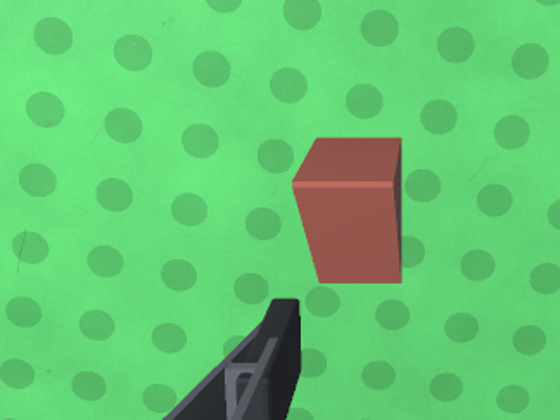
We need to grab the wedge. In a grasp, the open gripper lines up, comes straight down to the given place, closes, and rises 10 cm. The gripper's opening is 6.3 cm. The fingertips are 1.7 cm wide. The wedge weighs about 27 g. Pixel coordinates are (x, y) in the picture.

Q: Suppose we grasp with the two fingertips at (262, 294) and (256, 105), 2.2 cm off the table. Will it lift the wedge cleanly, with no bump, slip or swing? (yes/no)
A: no
